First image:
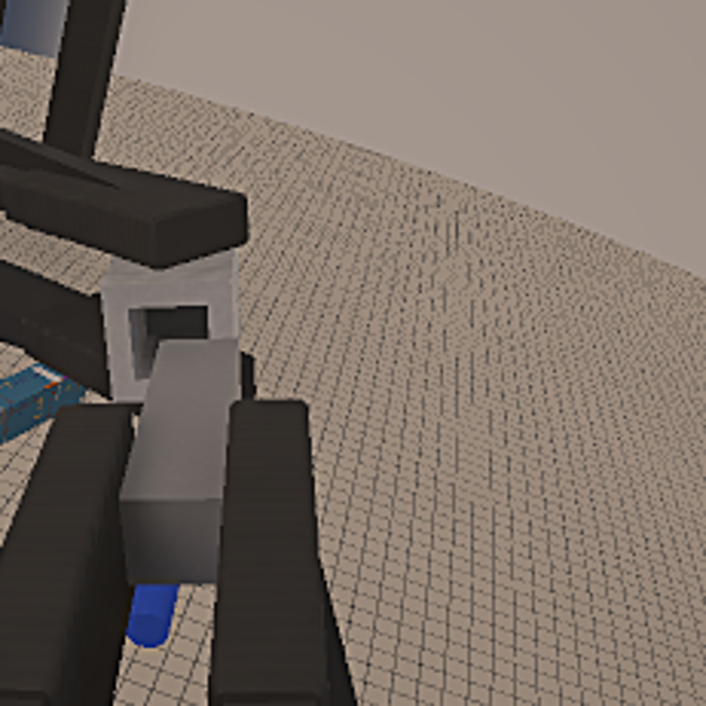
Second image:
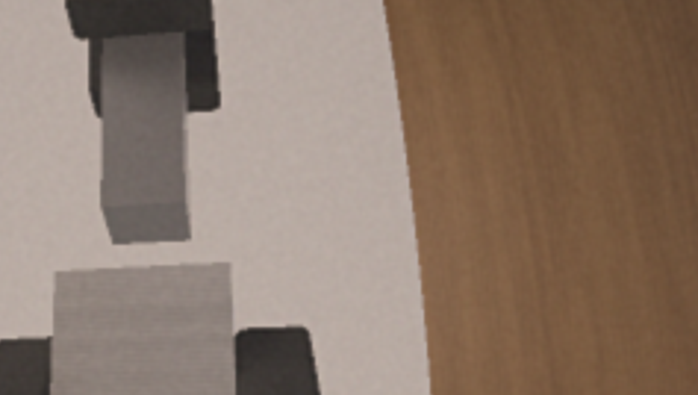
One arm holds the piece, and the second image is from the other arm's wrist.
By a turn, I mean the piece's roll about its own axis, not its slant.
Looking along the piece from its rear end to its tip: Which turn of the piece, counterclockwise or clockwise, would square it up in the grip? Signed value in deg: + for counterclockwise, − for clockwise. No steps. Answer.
0.0
